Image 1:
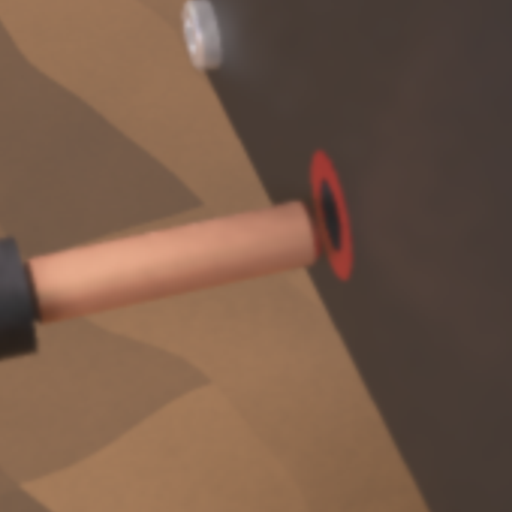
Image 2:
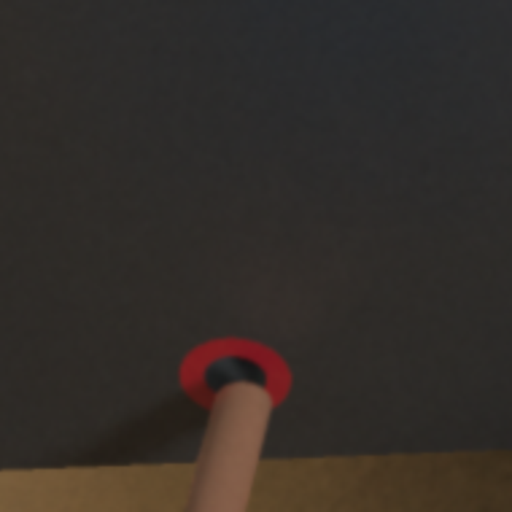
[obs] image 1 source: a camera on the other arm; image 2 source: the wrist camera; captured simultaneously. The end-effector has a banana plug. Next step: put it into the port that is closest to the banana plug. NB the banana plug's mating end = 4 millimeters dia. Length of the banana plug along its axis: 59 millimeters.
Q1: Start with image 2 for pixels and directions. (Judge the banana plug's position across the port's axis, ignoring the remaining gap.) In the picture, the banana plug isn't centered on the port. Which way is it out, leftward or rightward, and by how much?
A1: Rightward, 1 mm

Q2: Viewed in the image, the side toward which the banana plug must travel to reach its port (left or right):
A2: Left
